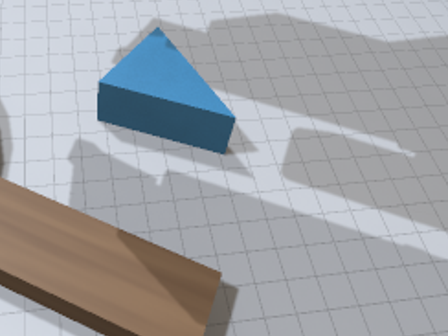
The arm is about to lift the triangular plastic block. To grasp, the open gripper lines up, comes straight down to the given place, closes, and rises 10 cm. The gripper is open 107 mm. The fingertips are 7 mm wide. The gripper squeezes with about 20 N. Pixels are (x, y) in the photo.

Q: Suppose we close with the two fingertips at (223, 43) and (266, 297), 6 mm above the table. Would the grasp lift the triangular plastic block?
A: No
